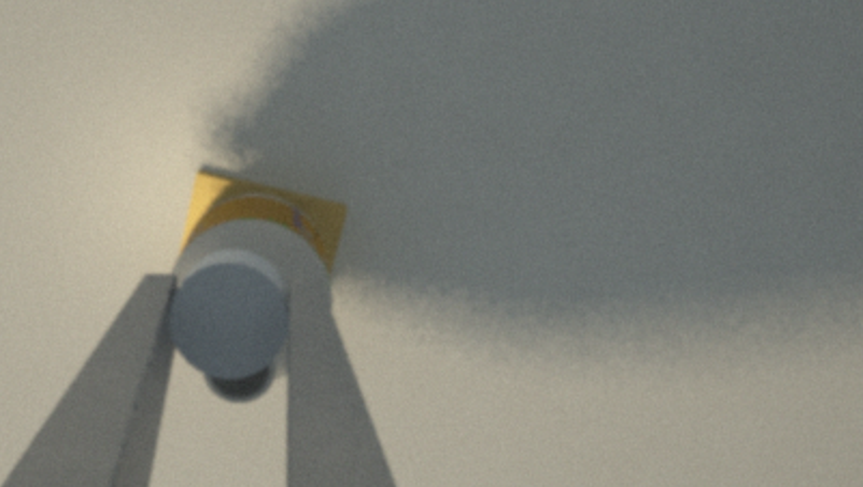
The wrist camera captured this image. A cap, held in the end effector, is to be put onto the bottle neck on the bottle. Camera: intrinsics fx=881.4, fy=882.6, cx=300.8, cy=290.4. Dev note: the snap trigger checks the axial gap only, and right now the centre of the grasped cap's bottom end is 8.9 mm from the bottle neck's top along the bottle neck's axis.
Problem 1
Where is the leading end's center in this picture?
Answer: (234, 302)

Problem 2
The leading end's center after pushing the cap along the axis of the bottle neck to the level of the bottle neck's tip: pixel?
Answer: (236, 289)

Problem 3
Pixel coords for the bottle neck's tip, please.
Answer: (239, 370)

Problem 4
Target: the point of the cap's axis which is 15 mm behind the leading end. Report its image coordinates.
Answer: (229, 318)

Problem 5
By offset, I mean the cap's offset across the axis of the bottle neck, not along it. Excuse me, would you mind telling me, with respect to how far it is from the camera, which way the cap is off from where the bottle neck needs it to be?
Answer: Too near the camera

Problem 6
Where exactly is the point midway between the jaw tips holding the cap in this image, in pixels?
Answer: (233, 300)

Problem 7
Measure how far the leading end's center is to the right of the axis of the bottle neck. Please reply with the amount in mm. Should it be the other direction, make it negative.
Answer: -3.5

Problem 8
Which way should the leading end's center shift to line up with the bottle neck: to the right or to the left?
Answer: right

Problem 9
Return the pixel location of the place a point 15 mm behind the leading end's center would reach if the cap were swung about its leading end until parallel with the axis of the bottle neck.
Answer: (228, 326)

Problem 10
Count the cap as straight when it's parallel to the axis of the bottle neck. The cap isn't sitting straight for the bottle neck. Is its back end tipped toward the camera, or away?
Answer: Toward

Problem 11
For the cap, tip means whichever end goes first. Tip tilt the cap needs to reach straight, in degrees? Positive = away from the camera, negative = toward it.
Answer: -6°

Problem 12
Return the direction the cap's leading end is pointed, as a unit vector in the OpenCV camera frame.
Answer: [-0.02, -0.18, 0.98]

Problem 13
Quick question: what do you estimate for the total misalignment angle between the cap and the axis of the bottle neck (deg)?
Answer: 6°
